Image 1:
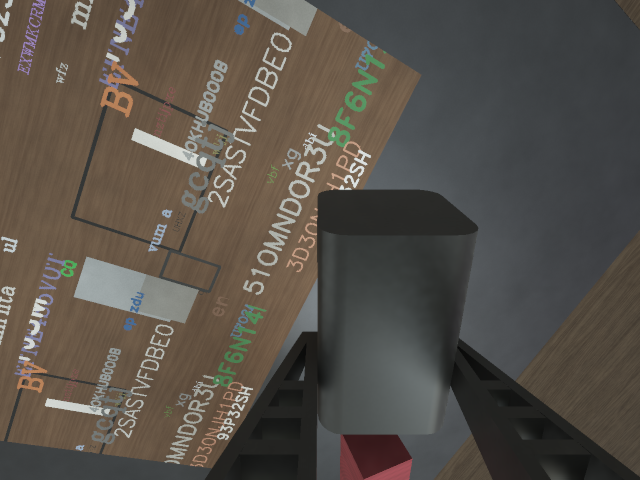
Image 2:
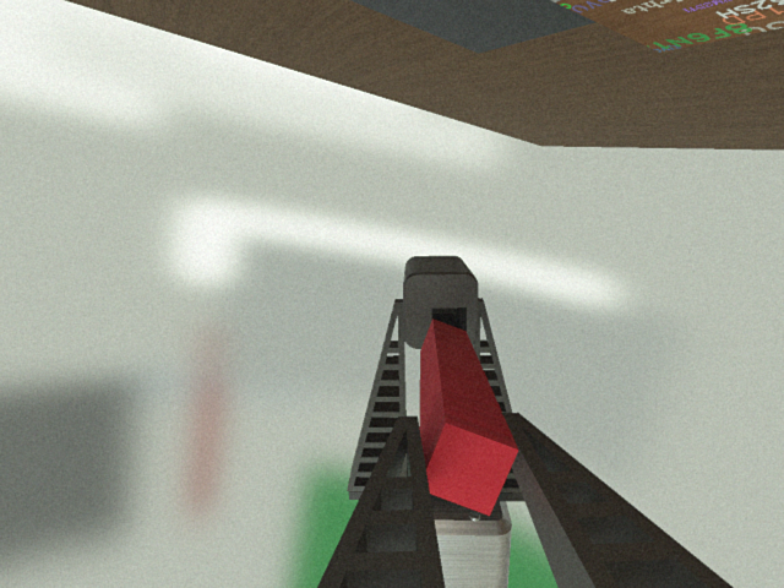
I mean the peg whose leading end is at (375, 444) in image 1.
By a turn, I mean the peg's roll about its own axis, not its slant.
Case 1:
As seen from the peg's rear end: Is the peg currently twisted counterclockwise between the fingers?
No
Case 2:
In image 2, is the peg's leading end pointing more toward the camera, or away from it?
Away
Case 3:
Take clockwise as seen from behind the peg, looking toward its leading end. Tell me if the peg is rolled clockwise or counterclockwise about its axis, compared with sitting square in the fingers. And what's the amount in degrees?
Clockwise, 21 degrees
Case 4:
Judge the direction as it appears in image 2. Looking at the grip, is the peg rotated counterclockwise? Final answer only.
No
